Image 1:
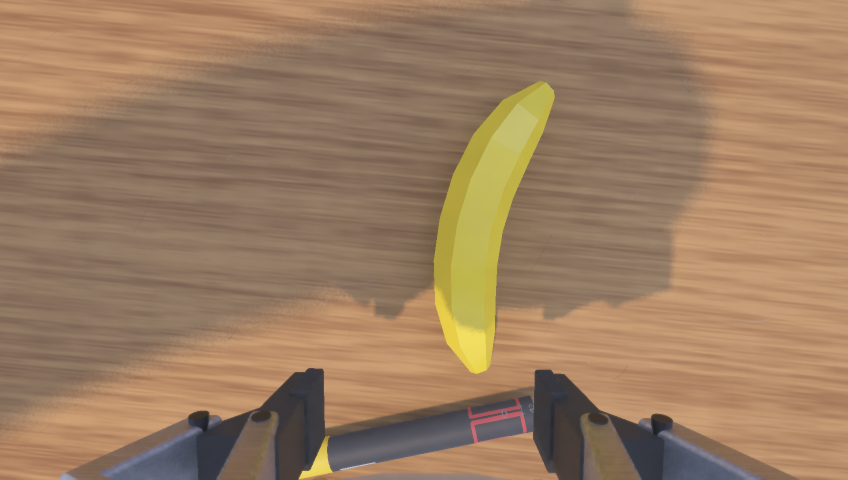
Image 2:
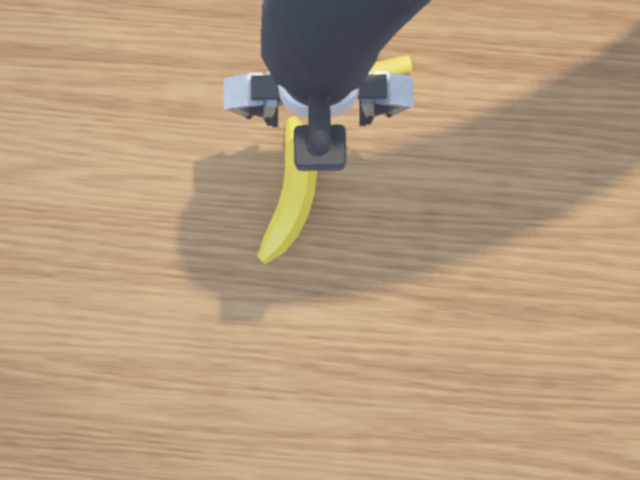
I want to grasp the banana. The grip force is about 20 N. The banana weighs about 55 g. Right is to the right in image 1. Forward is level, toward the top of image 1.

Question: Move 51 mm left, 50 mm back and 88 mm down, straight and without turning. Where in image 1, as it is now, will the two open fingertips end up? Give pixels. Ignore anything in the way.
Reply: (273, 415) and (397, 416)

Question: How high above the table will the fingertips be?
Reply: -14 mm

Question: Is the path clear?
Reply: No.

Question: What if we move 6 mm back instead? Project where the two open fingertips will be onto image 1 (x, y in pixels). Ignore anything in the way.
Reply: (325, 420) and (533, 422)

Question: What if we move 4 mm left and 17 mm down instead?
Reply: (325, 381) and (511, 382)

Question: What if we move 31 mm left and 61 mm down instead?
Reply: (291, 341) and (435, 342)

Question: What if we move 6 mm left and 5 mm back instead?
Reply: (305, 419) and (513, 420)

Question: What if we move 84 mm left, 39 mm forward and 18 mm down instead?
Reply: (100, 273) and (286, 274)

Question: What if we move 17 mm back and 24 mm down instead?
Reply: (340, 416) and (515, 418)

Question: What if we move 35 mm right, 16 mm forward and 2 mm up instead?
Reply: (434, 357) and (650, 359)
